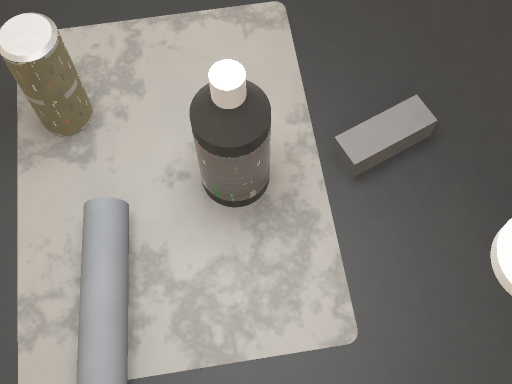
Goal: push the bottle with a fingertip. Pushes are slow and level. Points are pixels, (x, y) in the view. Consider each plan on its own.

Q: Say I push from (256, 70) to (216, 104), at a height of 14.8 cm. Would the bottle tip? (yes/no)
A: yes

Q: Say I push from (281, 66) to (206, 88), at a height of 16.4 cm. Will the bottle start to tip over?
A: Yes.
